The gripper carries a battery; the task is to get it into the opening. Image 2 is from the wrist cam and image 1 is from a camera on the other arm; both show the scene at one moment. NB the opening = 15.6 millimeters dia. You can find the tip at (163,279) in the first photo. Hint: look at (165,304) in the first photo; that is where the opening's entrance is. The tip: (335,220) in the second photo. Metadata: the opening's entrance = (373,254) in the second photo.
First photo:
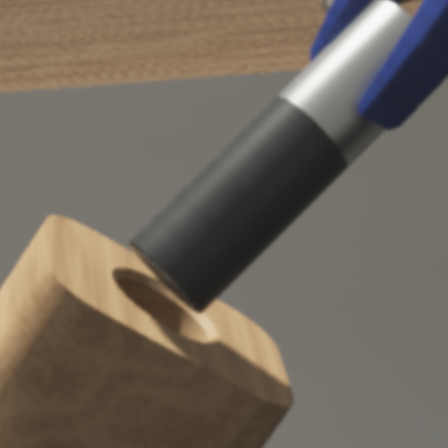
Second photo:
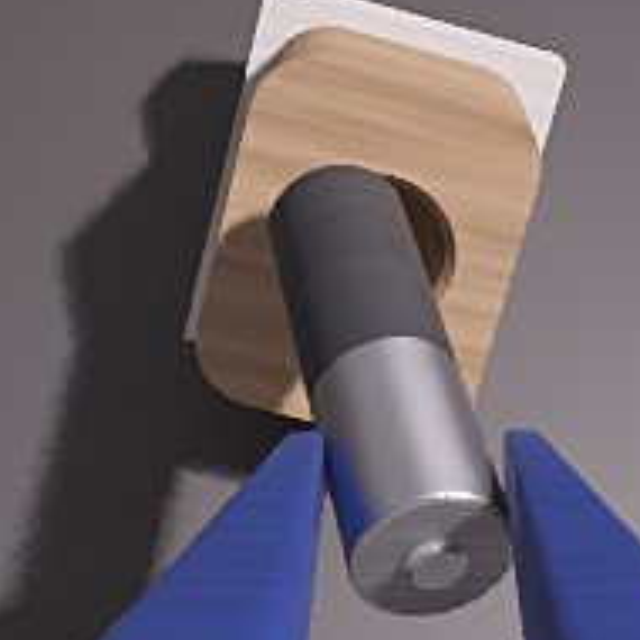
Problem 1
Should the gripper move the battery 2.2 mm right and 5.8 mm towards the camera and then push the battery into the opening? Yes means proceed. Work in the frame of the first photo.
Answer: No. That move goes the wrong way. Tilt the battery's tail end 11° left and 21° towards the camera, pivoting on its tip. Move the battery 2.2 mm right and 5.8 mm away from the camera. Then push it straight in.
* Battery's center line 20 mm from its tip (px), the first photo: (265,178)
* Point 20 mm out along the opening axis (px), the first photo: (242,189)
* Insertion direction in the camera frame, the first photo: [-0.56, 0.82, 0.16]
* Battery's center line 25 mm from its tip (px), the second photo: (379,369)
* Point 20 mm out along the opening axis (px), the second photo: (369,307)
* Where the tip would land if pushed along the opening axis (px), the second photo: (337,210)
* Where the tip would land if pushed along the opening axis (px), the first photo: (145,305)
